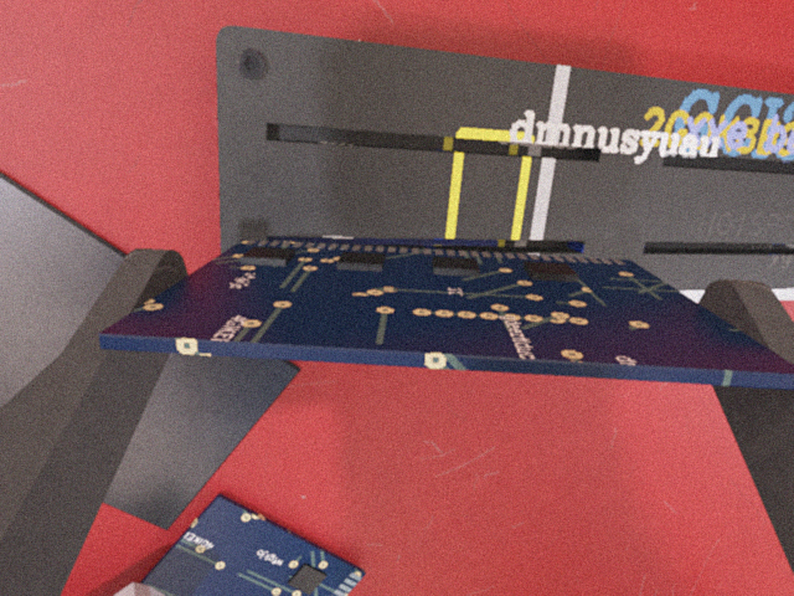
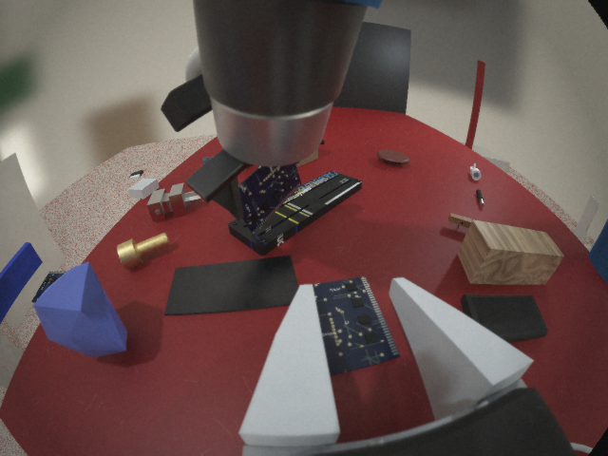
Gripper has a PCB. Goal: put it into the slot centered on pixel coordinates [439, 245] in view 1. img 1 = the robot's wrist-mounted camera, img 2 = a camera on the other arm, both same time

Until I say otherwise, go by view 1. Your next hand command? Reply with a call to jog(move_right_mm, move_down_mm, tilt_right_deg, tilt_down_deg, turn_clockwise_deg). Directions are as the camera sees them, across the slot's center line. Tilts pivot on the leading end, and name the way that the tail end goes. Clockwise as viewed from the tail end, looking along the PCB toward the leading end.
jog(6.5, 2.3, 19, 2, 2)
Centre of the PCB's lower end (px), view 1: [434, 253]
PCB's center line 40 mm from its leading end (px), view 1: [444, 337]
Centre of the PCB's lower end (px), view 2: [278, 207]
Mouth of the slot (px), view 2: [285, 218]
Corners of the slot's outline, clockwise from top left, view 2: [257, 235], [308, 204], [310, 205], [259, 236]
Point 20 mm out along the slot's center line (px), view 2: [285, 199]
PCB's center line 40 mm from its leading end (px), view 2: [263, 172]
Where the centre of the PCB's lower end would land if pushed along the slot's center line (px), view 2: [279, 221]
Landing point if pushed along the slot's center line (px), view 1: [408, 236]
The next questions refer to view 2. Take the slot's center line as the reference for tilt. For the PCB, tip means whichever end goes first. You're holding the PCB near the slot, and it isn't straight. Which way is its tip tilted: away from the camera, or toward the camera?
away
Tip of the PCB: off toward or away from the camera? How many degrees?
Away, 14°
